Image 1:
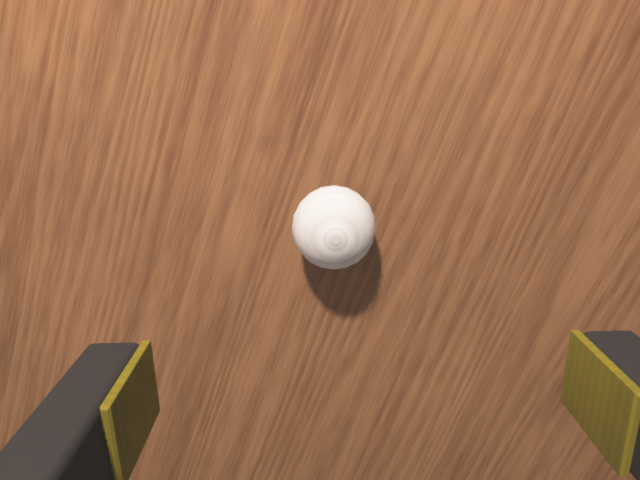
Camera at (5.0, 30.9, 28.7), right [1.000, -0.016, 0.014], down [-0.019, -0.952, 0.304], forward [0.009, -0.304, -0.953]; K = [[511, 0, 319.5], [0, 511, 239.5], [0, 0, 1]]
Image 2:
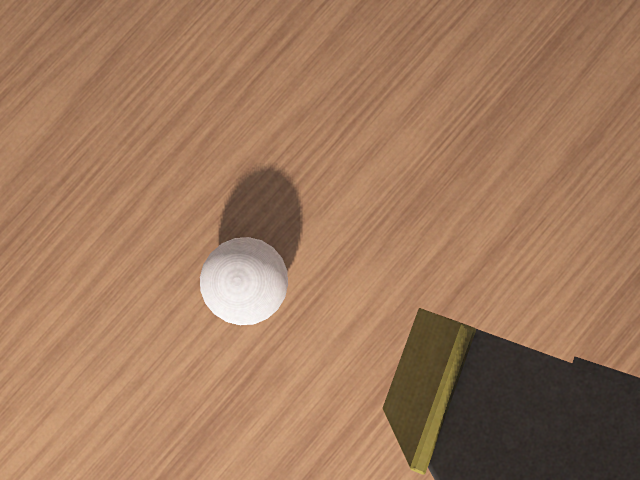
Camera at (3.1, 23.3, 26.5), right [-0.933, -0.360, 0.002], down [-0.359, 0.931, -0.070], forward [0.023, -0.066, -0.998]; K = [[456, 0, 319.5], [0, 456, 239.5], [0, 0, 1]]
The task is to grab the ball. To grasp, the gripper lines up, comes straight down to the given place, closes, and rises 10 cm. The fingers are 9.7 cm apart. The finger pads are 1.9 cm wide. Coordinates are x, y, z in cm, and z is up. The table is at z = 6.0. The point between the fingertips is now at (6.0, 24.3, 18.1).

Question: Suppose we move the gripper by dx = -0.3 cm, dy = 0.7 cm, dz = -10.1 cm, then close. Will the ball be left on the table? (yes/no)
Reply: no

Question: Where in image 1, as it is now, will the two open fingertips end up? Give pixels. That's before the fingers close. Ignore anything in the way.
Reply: (217, 227) and (447, 221)

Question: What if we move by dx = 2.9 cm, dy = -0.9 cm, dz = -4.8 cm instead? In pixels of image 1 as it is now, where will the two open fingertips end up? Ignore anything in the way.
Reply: (288, 315) and (578, 308)
